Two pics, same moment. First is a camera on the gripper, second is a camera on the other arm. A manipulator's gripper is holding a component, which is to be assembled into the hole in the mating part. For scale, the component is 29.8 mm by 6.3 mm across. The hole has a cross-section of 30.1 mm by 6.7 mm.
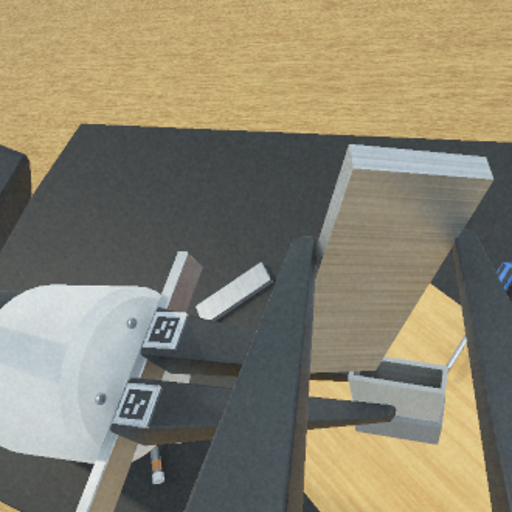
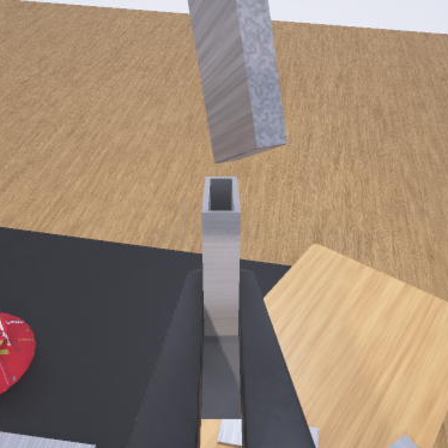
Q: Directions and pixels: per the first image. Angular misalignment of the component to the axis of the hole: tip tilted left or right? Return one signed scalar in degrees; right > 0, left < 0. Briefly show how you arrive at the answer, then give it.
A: Tip at (329,363)
50 mm back along its center line: (370,275)
If it were straight, that would be at (307,292)
The difference has a component of 64.1 px right
At about 4.04 px/mm, that's 64.1 / 4.04 = 15.9 mm
Its rear end leans asin(15.9 / 50) = 19° that way, so its tip points left
So: -19
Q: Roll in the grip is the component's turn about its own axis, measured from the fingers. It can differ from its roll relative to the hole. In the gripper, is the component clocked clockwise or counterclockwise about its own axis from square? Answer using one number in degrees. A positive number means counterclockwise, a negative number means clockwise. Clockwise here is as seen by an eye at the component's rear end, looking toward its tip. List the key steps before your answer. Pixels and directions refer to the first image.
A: Across its tip, its midline runs from (282,364) to (373,361)
Square in the fingers, that would run from (282,358) to (374,367)
So it's rolled about 8° counterclockwise
So: 8
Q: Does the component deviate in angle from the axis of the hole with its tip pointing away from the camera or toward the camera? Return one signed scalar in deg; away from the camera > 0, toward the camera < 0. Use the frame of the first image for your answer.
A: -4
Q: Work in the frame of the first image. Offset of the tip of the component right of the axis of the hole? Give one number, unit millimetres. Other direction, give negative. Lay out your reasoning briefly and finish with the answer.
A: Tip at (329,363), hole at (398,372)
Gap along the axis ≈ 15.2 mm
Pushed straight in, it lands at (334,378)
Its miss has a component of 64.4 px left
Scale that way ≈ 2.94 px/mm
Offset = 64.4 / 2.94 = 21.9 mm
So: -21.9
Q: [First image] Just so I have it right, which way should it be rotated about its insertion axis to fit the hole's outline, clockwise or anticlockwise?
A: Clockwise
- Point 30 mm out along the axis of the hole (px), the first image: (397,339)
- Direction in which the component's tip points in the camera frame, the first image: [-0.28, 0.57, 0.77]
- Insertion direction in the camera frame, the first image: [0.02, 0.49, 0.87]
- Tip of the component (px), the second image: (246,155)
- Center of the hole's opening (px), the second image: (221,192)
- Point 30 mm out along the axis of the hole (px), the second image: (221,75)
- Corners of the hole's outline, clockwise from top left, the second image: (210,178), (231,178), (234,210), (208,210)
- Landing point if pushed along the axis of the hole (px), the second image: (244,219)
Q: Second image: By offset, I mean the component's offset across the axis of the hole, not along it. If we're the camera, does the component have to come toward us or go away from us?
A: away from us
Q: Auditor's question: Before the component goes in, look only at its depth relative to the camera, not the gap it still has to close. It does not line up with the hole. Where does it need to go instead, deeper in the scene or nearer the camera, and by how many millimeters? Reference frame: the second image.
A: Deeper in the scene, 21.1 mm
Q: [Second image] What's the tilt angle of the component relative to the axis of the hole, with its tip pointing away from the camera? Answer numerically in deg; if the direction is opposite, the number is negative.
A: -16
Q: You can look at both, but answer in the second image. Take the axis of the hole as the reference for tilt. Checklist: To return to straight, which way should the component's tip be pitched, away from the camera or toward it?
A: The tip should be pitched 16° away from the camera.
